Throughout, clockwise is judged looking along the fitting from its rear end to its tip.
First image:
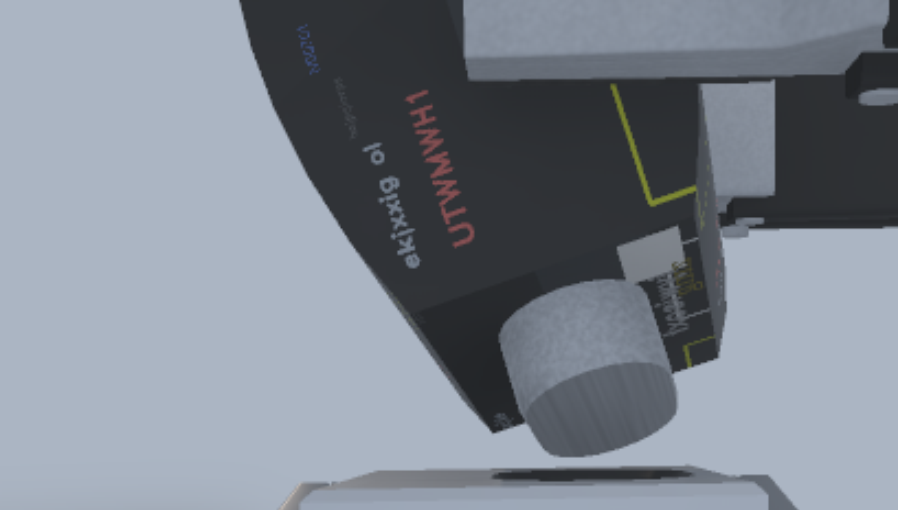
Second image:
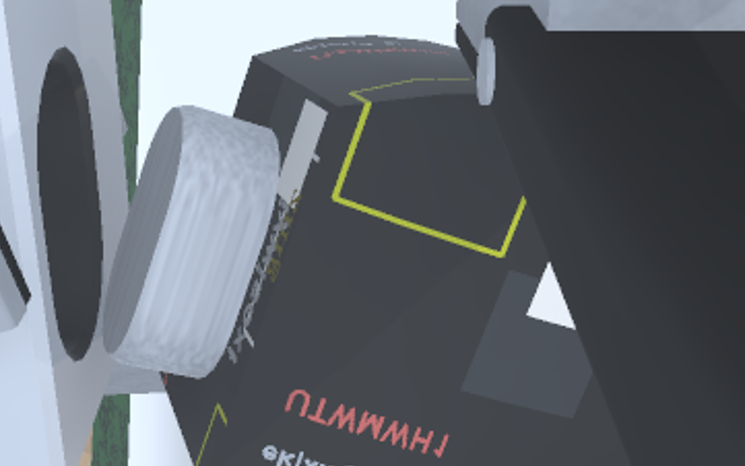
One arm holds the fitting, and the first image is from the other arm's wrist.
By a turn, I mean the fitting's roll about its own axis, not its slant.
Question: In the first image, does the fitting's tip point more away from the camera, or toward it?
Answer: toward
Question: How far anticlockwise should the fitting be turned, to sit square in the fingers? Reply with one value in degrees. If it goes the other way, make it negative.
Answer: 5.5
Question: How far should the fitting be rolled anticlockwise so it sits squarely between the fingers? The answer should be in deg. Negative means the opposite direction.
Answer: 5.5
